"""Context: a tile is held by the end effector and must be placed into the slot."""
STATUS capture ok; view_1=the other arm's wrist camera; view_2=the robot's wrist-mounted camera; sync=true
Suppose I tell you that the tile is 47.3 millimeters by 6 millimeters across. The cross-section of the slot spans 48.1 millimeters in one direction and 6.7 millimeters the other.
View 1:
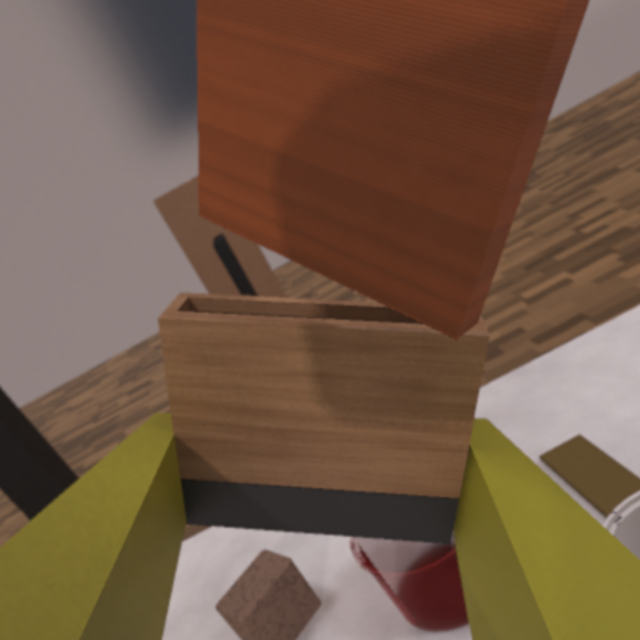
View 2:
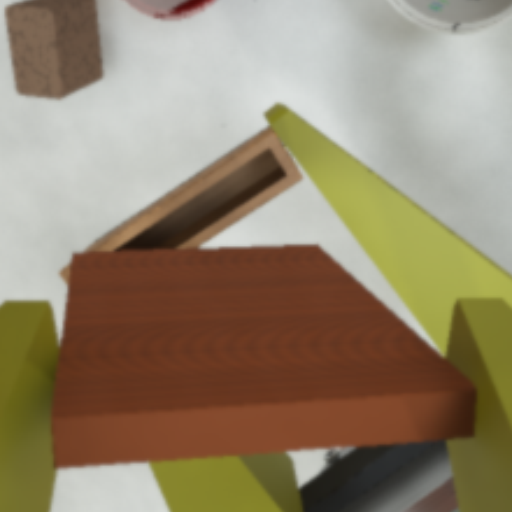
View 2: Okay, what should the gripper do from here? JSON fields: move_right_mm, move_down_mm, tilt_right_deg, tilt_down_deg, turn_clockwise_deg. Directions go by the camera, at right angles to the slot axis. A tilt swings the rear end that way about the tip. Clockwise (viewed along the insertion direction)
{"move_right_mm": -4.3, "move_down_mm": -5.7, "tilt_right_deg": -10, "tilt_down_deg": -3, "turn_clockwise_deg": -33}

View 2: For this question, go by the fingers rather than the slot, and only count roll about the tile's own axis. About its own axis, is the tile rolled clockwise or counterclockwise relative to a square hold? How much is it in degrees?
0°
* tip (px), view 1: [324, 265]
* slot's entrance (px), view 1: [323, 311]
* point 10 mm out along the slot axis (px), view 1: [325, 251]
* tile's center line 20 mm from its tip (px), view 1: [345, 118]
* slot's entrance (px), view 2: [179, 226]
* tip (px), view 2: [197, 262]
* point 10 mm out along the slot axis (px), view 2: [174, 233]
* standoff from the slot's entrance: 10 mm
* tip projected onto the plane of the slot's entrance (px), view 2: [201, 254]
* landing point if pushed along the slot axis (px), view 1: [323, 328]

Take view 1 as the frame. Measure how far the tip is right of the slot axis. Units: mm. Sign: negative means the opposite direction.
0
